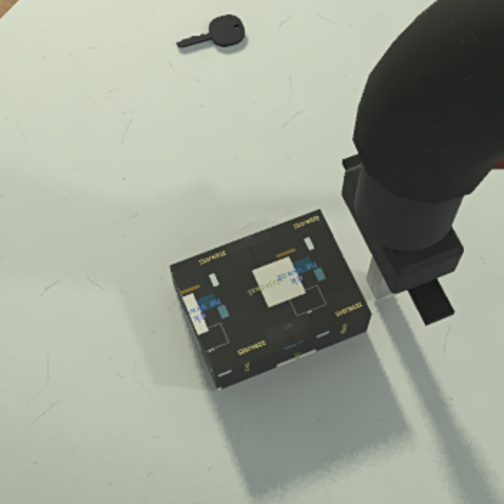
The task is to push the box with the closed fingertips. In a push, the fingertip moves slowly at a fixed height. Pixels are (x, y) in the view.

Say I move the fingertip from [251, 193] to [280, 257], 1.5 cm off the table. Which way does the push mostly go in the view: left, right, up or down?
down

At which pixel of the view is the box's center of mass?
[269, 298]

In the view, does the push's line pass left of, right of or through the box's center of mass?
Right of it

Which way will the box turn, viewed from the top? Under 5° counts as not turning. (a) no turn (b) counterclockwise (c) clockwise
c
